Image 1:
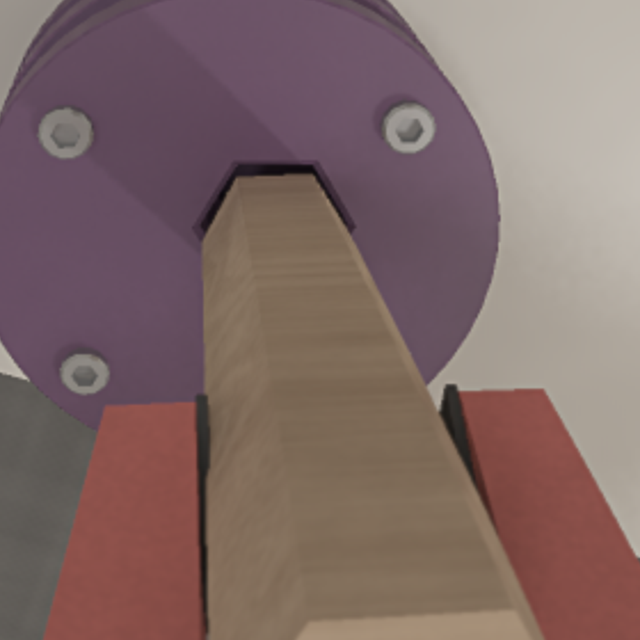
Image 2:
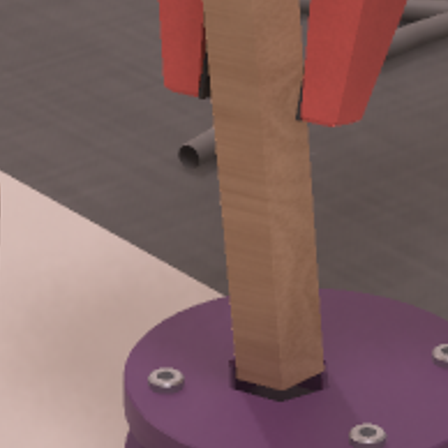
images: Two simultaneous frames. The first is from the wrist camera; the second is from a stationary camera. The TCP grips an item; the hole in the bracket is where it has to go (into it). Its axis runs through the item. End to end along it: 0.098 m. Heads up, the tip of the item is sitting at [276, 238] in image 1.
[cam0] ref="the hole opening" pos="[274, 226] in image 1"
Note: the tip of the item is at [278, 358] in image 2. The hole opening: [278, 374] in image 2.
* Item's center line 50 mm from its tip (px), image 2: [261, 144]
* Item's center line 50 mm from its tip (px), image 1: [314, 384]
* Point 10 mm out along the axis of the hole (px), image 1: [281, 261]
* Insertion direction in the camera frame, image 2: [0.00, 0.89, 0.47]
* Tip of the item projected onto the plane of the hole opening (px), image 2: [278, 374]
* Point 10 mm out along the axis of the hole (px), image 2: [279, 328]
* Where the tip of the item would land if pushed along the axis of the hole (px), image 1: [274, 227]

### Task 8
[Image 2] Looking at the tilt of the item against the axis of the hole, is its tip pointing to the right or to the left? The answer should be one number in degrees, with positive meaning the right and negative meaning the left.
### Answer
4

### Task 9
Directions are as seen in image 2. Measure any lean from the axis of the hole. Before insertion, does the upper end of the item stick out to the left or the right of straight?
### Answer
left

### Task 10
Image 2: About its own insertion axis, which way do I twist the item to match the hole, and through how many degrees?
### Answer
Clockwise, through 2 degrees.
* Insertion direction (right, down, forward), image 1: [-0.01, -0.61, 0.79]
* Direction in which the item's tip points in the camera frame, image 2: [0.09, 0.79, 0.61]

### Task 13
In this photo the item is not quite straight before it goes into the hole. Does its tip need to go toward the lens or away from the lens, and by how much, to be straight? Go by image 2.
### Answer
Toward the lens, 10°

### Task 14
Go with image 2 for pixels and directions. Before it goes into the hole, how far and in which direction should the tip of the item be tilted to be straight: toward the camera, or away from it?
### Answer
10° toward the camera
